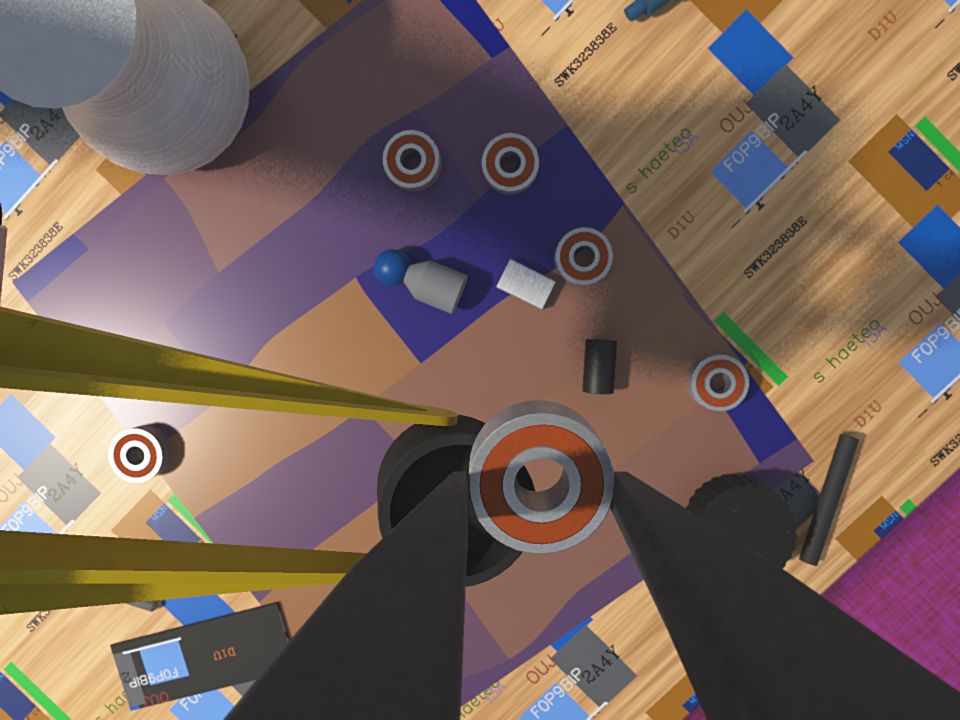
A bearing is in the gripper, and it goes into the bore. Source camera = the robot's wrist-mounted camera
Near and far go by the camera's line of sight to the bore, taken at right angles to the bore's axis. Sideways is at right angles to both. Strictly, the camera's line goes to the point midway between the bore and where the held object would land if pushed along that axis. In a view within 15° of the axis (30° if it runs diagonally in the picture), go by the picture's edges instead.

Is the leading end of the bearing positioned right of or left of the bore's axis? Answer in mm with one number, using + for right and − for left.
22
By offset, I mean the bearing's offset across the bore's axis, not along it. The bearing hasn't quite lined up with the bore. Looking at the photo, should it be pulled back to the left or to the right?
It should be pulled back to the left.
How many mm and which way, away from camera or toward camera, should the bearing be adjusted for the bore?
1 mm away from the camera.
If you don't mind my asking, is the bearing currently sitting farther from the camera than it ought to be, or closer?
closer
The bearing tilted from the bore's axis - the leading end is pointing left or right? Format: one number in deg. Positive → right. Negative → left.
8
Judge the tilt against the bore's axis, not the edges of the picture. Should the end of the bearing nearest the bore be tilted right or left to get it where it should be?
left
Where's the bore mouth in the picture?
(458, 511)
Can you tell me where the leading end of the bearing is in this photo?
(537, 466)
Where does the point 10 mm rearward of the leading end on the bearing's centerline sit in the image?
(540, 479)
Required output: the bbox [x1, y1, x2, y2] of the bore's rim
[389, 444, 526, 577]
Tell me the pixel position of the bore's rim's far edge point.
(490, 567)
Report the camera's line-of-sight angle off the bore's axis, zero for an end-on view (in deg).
20°
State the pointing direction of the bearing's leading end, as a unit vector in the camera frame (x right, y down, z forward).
[0.00, -0.16, 0.99]
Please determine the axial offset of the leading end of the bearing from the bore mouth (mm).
3 mm
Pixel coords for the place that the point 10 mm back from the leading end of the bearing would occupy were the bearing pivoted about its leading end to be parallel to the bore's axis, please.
(546, 478)
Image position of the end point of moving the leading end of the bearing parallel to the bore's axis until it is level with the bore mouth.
(534, 463)
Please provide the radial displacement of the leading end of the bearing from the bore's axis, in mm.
22 mm
